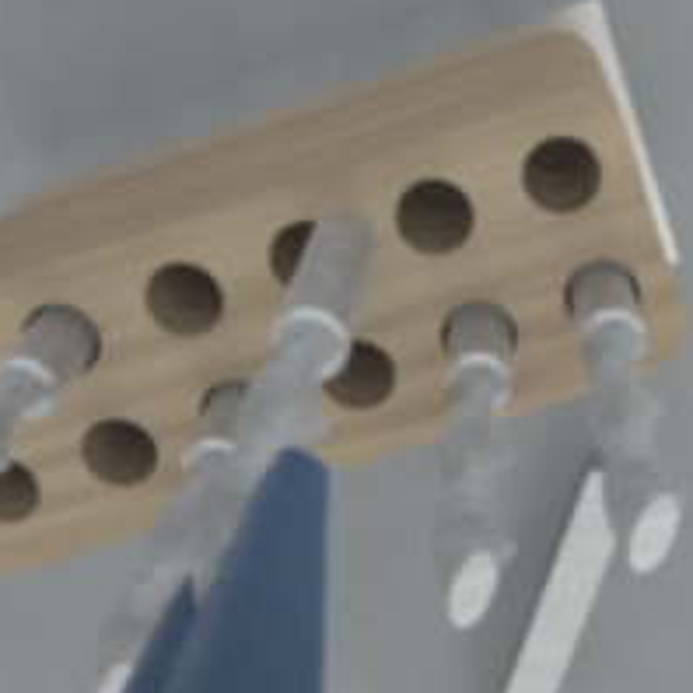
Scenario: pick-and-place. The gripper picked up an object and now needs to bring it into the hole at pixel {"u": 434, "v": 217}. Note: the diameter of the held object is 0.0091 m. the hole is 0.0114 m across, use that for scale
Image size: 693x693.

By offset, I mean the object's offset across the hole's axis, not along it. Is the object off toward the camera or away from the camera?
away from the camera
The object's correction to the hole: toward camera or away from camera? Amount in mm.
Toward camera, 6.4 mm.
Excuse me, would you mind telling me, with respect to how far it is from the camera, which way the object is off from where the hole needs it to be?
Too far from the camera
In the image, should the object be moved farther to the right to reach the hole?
Yes
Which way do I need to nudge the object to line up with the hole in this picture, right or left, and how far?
Right, 11.5 mm
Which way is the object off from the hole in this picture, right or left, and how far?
Left, 11.5 mm
